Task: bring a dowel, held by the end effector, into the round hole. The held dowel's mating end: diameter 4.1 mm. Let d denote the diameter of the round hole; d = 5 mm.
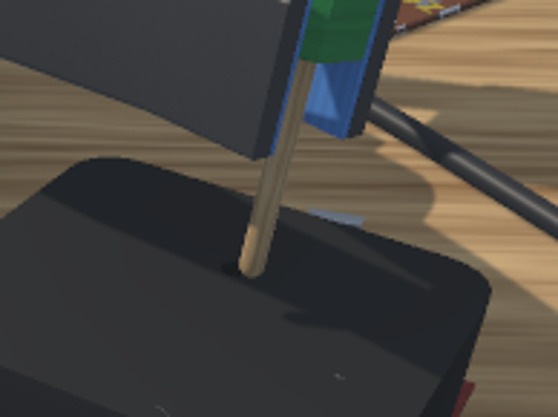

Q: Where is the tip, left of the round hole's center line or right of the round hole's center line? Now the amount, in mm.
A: right, 2 mm
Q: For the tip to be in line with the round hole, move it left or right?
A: left
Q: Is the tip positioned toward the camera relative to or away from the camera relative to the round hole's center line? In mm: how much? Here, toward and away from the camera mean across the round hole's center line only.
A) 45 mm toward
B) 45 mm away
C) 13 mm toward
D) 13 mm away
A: C
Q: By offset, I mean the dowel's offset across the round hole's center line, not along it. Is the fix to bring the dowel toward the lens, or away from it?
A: Away from the lens, 13 mm.
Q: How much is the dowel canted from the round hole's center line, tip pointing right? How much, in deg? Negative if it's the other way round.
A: -4
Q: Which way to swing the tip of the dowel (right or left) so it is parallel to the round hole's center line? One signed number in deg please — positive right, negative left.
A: 4
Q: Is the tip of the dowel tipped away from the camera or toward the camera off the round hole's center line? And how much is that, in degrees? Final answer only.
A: toward, 5°
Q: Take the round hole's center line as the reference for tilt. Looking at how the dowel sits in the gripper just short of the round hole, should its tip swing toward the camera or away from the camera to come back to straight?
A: Its tip should swing 5° away from the camera.
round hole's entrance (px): x=235, y=268
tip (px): x=249, y=275
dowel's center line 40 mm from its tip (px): x=310, y=33
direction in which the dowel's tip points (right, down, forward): [-0.14, 0.81, 0.58]
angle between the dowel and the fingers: 90°
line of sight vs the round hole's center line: 59°
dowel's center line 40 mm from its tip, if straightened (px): x=290, y=38
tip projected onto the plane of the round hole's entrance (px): x=243, y=310
